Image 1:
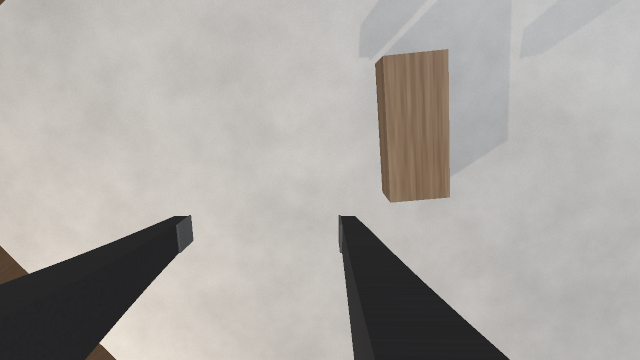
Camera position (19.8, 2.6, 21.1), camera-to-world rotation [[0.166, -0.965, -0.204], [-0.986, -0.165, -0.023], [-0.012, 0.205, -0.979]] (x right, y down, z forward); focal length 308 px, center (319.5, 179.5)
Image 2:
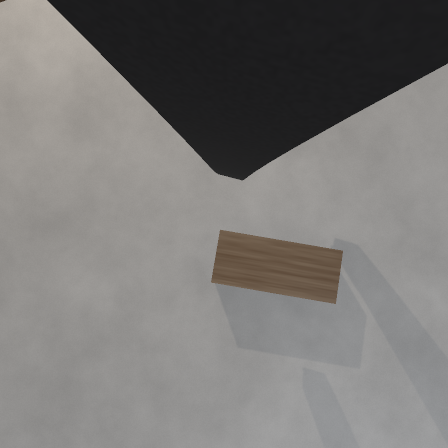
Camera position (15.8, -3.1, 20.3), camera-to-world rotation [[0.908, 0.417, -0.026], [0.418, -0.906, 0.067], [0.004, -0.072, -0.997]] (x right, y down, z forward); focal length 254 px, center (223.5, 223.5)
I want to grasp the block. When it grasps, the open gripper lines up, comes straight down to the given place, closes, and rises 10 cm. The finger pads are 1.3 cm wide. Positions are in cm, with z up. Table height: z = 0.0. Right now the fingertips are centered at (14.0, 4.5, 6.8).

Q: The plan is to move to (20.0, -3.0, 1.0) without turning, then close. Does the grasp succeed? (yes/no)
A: yes
